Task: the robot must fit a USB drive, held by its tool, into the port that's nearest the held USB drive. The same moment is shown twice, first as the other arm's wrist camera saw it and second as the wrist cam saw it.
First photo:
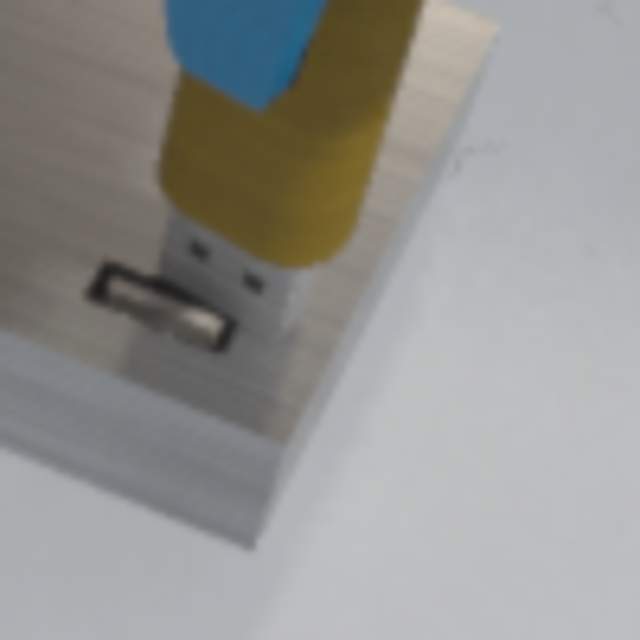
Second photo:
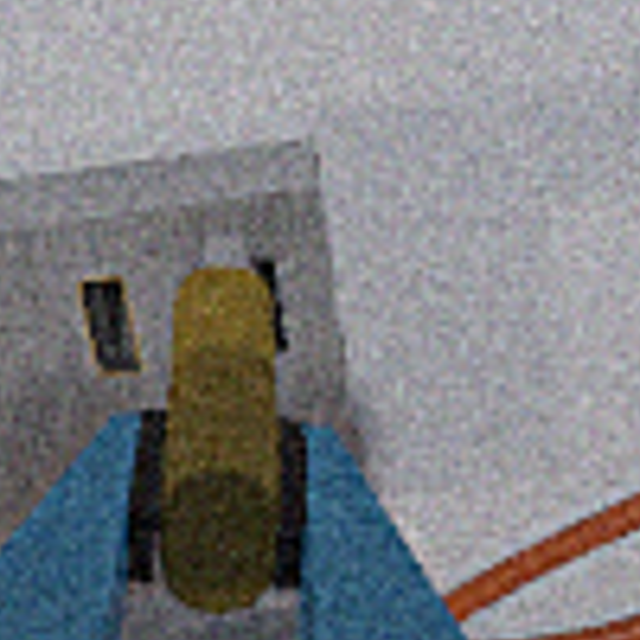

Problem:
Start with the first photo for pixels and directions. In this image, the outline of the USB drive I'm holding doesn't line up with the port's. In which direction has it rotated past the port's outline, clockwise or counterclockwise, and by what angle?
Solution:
Clockwise, 12°.

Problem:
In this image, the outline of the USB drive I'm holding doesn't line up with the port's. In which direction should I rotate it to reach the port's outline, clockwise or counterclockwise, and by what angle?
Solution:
Counterclockwise, 12°.

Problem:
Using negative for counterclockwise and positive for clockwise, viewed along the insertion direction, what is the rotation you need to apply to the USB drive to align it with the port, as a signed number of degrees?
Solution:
-12°

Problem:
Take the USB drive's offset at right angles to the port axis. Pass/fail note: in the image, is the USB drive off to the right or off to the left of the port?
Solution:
Off to the right

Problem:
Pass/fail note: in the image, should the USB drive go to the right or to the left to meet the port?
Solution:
To the left

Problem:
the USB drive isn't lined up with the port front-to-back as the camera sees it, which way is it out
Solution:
back, away from the camera
